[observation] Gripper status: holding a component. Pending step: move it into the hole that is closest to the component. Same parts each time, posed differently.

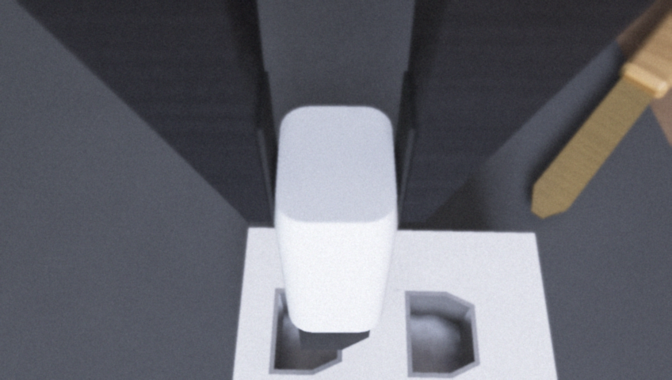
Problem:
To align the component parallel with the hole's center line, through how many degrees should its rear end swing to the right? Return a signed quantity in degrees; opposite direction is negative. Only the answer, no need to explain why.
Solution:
-1

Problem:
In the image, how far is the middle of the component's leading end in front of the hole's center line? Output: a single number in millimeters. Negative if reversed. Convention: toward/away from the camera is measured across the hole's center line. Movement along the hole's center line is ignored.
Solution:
+0.8

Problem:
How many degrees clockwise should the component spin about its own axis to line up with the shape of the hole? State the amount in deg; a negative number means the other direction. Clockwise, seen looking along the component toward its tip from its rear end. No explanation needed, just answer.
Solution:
+1

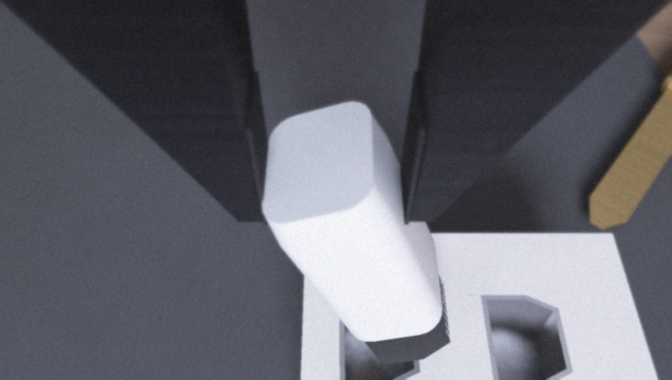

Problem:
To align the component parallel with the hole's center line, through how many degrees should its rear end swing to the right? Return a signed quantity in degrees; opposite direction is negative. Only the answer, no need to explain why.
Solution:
+20

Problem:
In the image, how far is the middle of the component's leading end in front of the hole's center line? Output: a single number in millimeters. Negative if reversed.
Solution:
-2.9

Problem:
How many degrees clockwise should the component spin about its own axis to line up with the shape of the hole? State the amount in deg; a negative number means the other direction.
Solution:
0
